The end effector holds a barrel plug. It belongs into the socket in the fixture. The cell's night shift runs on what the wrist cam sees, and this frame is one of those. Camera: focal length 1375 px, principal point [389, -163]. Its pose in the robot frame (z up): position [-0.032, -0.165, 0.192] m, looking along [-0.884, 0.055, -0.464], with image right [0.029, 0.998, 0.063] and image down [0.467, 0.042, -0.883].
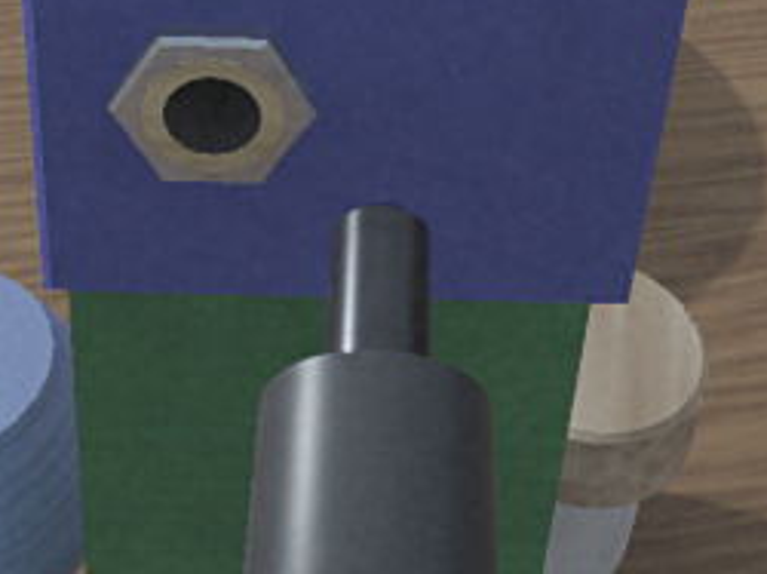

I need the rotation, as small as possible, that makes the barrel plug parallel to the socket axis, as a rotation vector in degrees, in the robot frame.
[0, -13, 2]
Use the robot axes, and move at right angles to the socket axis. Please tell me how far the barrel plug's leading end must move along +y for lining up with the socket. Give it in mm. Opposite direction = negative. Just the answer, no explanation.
-10
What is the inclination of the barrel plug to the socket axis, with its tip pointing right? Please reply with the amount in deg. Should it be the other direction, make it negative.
+2
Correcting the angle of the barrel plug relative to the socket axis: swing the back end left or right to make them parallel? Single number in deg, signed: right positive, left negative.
+2
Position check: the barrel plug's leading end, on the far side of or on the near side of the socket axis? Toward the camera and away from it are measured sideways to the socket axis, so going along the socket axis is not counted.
near side
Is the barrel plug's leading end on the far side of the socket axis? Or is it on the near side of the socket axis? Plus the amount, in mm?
near side, 2 mm
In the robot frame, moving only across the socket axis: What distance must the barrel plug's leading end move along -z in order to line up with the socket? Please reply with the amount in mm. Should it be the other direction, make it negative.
+2
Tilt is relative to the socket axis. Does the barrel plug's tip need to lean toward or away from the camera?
It needs to lean away from the camera.
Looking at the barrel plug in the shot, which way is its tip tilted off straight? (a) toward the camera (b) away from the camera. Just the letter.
a
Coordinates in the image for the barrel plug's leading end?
[382, 222]
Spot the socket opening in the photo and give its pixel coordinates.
[212, 116]
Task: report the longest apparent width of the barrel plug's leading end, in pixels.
68 px
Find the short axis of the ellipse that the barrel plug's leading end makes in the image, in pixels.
39 px
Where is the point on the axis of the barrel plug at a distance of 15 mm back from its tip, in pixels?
[373, 490]
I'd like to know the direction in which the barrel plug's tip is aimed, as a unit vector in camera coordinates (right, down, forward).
[0.02, -0.65, 0.76]
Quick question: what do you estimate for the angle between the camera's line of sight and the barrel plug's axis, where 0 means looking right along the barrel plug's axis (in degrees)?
56°
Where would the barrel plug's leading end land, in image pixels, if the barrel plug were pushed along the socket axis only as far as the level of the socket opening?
[377, 102]
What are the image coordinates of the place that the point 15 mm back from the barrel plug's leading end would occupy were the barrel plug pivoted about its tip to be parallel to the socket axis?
[389, 450]
